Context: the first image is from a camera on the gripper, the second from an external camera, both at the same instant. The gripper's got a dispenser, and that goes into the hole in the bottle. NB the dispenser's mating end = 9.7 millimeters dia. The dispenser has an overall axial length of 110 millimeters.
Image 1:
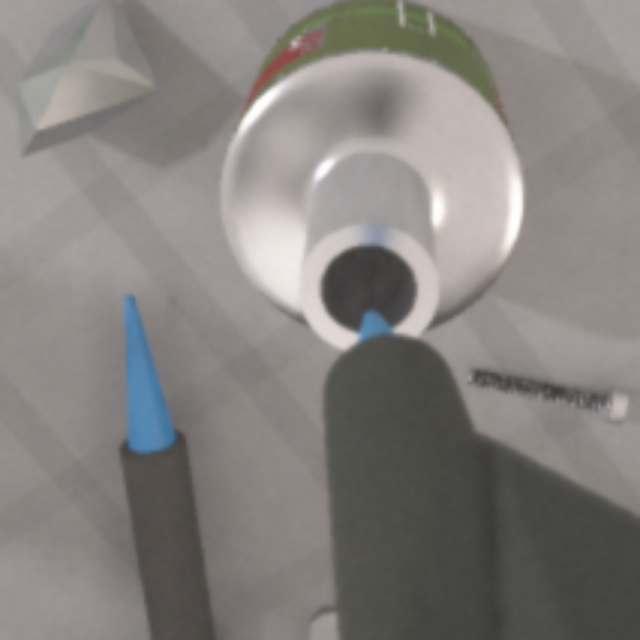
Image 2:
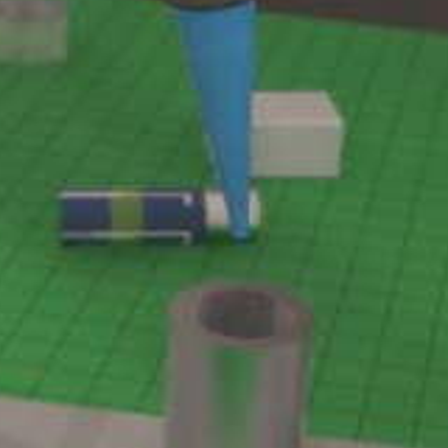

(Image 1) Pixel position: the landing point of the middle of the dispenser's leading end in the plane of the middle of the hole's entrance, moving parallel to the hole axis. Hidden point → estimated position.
(372, 284)
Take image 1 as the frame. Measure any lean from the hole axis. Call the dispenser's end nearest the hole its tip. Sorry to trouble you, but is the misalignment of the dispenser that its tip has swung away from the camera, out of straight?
Yes
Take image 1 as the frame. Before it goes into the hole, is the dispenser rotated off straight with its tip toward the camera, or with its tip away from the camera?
It's rotated with its tip away from the camera.
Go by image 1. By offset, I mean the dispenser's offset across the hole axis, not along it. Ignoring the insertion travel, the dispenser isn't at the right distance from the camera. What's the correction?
Move it farther from the camera.
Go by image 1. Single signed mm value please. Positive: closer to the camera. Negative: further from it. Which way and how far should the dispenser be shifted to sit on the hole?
-0.8
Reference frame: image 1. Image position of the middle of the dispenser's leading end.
(371, 318)
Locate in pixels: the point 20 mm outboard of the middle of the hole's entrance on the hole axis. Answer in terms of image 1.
(366, 354)
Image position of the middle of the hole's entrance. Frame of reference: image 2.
(242, 313)
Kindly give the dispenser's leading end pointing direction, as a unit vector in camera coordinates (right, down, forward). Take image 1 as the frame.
[-0.04, -0.17, 0.99]
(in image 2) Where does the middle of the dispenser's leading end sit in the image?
(240, 234)
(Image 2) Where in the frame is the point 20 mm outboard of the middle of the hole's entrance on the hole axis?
(253, 170)
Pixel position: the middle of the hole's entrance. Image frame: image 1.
(368, 290)
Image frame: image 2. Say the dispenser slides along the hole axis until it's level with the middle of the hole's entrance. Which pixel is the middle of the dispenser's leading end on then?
(235, 313)
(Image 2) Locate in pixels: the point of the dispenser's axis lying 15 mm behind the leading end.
(228, 126)
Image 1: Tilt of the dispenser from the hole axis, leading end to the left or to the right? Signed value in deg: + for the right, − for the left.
-4
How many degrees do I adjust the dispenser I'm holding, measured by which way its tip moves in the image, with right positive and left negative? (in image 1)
4°
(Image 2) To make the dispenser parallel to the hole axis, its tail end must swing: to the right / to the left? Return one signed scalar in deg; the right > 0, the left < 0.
9
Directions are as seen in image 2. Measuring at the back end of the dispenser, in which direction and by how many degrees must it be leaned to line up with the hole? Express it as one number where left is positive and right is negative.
-9°
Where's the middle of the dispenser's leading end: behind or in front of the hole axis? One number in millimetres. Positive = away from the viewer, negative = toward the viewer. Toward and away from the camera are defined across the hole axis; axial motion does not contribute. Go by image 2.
-0.2
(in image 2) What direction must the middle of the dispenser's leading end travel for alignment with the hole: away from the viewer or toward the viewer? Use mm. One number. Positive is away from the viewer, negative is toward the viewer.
0.2
